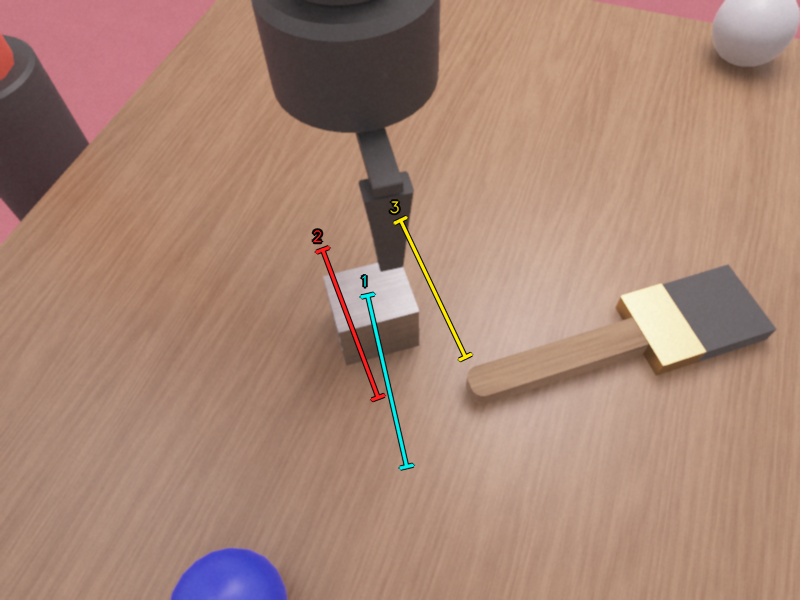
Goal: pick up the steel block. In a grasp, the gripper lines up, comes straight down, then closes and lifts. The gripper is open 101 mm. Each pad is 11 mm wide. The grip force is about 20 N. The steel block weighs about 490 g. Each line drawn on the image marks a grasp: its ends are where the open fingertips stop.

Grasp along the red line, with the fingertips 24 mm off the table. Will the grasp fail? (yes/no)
no
